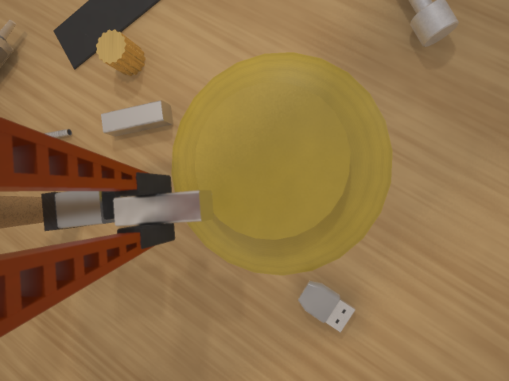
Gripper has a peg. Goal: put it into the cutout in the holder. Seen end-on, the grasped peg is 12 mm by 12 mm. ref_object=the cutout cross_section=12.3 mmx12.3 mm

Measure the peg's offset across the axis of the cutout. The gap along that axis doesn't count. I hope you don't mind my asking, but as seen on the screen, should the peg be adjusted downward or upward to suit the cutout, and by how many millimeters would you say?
Upward, 3.4 mm
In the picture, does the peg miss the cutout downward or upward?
It misses downward in the picture.
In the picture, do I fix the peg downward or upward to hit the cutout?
Fix it upward in the picture.
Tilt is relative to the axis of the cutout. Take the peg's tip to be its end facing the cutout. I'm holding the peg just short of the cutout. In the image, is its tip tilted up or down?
Up
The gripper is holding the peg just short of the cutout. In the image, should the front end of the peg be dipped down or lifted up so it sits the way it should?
down
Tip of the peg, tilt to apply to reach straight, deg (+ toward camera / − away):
4°
